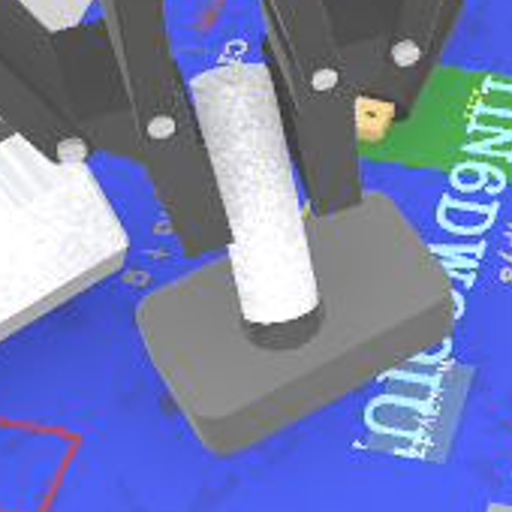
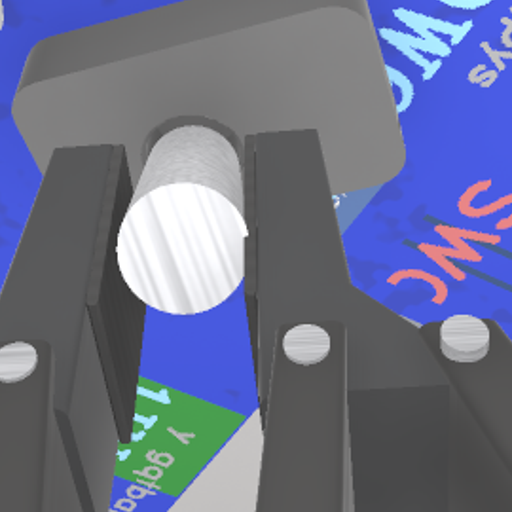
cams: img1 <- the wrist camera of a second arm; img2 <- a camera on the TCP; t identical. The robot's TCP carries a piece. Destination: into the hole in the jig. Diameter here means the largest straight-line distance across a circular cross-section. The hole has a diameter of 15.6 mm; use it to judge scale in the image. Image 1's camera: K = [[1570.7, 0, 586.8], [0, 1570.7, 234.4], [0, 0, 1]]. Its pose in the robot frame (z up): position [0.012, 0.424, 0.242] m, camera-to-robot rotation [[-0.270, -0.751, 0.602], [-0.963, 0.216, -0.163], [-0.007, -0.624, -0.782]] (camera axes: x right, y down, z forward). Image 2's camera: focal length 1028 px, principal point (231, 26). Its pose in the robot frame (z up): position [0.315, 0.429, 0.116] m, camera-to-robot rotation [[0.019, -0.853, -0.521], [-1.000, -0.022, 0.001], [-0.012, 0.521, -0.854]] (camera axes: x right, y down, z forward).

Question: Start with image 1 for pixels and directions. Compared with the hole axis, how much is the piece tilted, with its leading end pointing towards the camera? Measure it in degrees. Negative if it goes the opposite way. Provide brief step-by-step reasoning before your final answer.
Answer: If it were straight, the piece would be seen about 38° from end-on
It's seen about 67° from end-on
Its back end leans 67 - 38 = 29° away from the camera, so its leading end points towards the camera
So: +29
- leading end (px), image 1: (281, 306)
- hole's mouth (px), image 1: (283, 317)
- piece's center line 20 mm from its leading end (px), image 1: (260, 214)
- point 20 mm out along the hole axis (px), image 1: (266, 256)
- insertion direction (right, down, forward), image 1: [0.01, 0.62, 0.78]
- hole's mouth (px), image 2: (192, 156)
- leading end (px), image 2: (193, 172)
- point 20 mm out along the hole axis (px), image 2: (186, 241)
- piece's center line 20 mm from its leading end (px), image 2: (189, 197)
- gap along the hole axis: 3.8 mm
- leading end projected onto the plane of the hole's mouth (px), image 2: (194, 157)
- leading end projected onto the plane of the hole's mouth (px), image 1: (284, 317)
